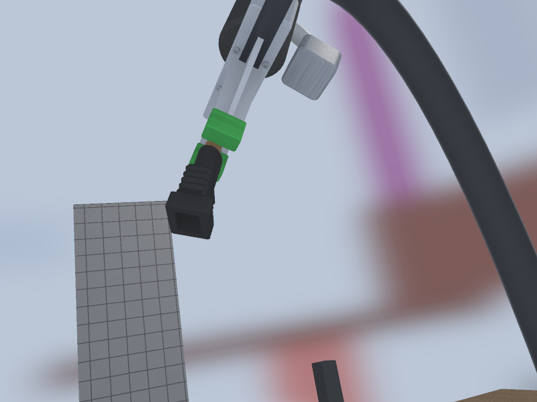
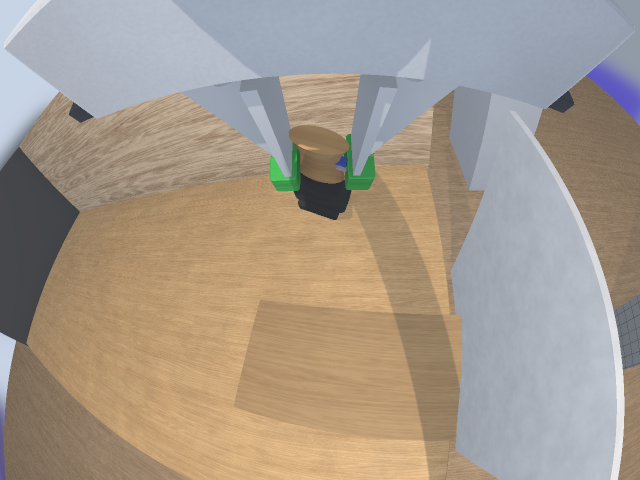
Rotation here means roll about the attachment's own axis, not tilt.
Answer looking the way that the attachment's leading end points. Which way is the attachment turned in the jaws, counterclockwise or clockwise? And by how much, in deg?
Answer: clockwise, 20°
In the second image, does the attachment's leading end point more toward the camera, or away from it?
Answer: away
